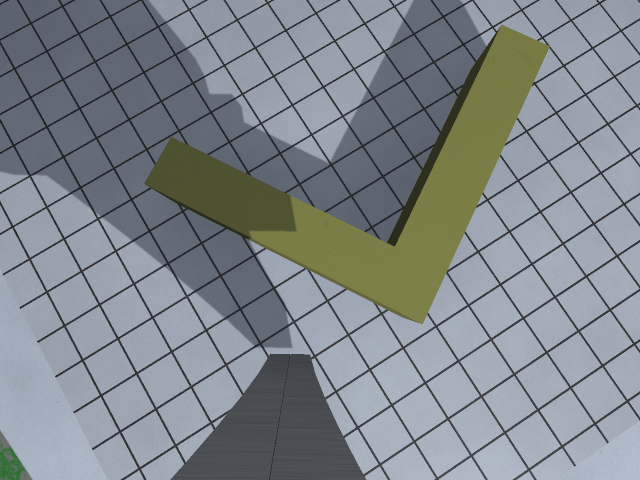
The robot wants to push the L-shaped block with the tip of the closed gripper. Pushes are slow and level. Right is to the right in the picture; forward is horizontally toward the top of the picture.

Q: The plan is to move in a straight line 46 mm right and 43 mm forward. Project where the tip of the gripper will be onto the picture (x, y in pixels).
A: (417, 244)

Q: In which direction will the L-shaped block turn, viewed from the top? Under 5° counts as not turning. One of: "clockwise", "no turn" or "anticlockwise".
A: anticlockwise

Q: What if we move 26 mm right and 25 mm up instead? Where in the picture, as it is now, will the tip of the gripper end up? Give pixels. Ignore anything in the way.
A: (373, 385)

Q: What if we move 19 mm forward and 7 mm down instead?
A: (292, 310)

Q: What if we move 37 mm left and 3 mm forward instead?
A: (184, 359)

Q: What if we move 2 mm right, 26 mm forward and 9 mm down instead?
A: (299, 291)
